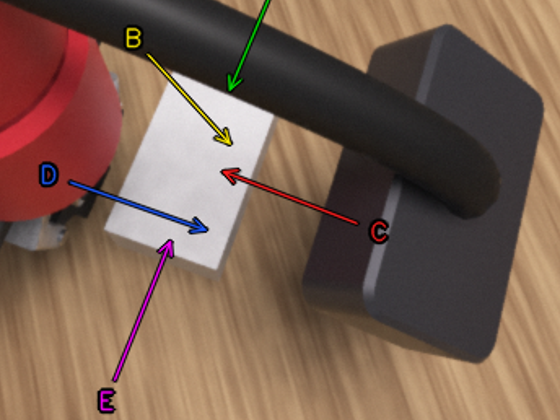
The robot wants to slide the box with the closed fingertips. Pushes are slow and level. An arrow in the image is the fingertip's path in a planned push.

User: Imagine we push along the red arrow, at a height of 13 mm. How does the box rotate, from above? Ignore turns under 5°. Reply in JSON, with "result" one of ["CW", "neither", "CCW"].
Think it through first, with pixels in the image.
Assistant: The push goes from [357, 223] to [223, 171].
In the image, it goes mostly left.
The center of mass is at [200, 165].
The push's line passes through the center of mass.
Pushing left, through the center of mass, slides it with almost no turn.
Answer: {"result": "neither"}
